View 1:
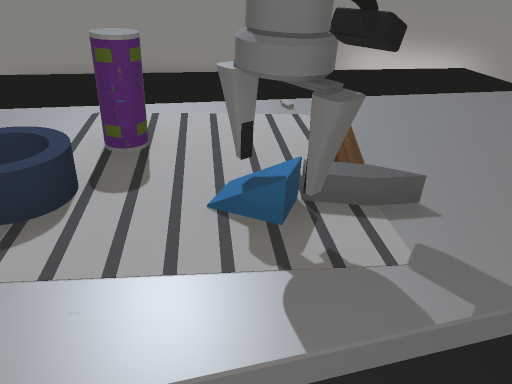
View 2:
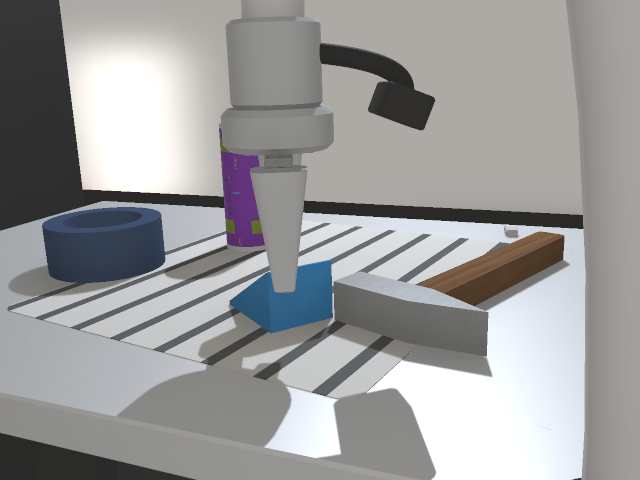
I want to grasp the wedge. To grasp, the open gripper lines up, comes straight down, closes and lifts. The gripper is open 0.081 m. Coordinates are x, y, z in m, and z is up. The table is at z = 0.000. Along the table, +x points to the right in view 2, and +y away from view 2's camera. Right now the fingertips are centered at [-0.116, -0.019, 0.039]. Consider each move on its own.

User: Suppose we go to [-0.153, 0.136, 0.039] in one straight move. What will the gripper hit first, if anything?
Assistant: The wedge

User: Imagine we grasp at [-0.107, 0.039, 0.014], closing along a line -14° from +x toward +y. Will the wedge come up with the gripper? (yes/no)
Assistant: no

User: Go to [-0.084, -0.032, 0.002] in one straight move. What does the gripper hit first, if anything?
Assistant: The wedge
